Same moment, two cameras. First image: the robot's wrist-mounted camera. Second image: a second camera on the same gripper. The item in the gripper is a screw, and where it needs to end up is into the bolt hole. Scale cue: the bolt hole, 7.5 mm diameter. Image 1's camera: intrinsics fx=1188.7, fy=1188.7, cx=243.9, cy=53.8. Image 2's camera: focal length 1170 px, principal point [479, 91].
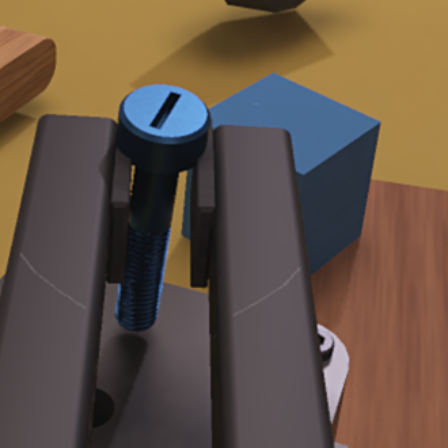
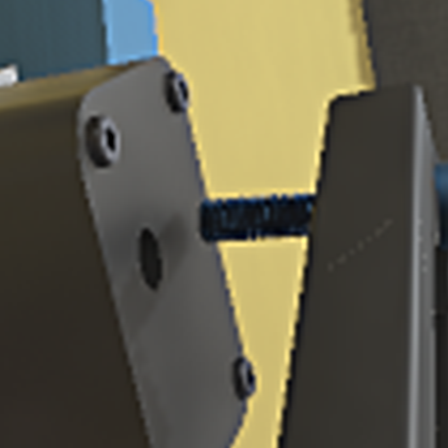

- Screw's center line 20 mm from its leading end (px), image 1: [150, 212]
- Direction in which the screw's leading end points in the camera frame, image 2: [-0.99, 0.07, 0.13]
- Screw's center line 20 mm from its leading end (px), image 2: [352, 211]
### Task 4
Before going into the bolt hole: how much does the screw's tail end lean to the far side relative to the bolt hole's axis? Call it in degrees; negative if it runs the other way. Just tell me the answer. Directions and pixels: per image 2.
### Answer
-4
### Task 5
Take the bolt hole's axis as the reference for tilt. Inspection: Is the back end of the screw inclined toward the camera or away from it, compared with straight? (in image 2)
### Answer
The back end is inclined 4° toward the camera.
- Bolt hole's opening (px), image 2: [150, 259]
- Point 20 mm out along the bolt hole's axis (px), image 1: [91, 286]
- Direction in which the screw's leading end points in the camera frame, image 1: [-0.15, 0.81, 0.57]
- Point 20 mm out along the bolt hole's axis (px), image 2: [314, 230]
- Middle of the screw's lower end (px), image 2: [205, 221]
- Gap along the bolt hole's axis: 2.5 mm
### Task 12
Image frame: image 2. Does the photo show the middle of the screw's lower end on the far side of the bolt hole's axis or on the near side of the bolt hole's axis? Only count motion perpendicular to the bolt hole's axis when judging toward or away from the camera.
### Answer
Far side
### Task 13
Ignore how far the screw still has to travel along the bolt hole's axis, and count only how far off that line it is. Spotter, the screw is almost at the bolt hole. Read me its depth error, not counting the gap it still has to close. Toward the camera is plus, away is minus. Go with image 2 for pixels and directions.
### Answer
-15.8 mm
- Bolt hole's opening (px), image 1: [86, 407]
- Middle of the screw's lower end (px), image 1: [135, 316]
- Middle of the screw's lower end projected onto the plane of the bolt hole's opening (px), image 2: [187, 224]
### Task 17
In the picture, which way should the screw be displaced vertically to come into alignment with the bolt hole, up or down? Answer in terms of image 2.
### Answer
Down
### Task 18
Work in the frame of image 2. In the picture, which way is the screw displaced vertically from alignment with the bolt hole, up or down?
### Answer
Up
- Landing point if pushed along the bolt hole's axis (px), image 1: [134, 330]
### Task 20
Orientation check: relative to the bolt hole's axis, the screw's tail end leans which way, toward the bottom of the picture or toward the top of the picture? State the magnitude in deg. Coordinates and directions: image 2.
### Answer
Down, 6 degrees
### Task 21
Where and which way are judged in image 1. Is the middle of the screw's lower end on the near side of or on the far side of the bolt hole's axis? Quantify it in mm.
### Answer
Far side, 15.1 mm
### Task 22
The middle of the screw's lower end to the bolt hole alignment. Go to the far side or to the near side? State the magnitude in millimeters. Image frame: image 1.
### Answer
Near side, 15.1 mm
